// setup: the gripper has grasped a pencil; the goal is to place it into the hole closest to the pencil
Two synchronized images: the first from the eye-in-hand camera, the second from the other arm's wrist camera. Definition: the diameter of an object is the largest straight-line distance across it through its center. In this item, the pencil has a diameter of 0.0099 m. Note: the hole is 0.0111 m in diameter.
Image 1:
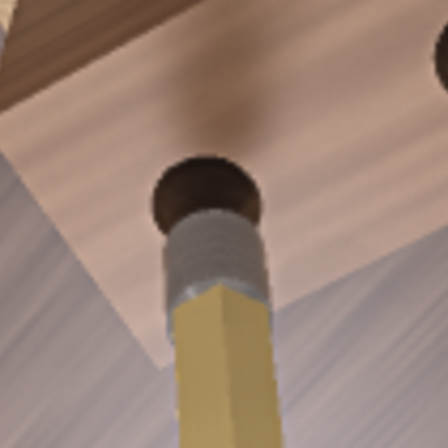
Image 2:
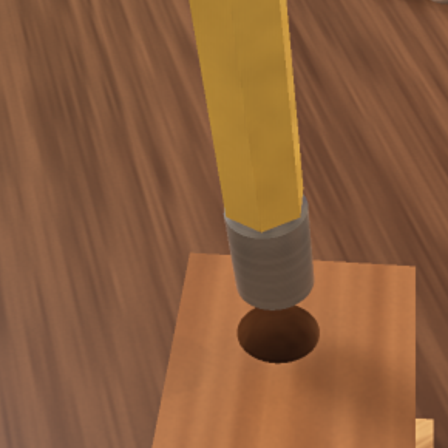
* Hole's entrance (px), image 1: [206, 206]
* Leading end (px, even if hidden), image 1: [213, 249]
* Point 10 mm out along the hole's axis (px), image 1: [203, 254]
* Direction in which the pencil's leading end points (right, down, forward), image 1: [-0.09, -0.62, 0.78]
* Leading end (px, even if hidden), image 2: [275, 286]
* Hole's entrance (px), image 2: [278, 332]
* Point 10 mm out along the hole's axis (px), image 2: [278, 278]
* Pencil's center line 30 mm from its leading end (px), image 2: [250, 89]
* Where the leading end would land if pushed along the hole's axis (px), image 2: [276, 338]
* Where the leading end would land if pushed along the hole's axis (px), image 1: [216, 202]
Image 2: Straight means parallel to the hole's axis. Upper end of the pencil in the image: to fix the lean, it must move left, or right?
right
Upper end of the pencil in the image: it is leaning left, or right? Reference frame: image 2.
left
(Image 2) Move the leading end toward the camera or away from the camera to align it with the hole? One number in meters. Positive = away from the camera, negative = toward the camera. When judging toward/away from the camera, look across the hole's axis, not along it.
0.0011
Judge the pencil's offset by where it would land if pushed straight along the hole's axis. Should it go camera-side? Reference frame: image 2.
No.
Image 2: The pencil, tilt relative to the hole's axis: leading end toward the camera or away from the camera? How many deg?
Away, 2°
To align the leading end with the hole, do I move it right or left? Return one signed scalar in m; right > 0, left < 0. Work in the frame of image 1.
-0.0010
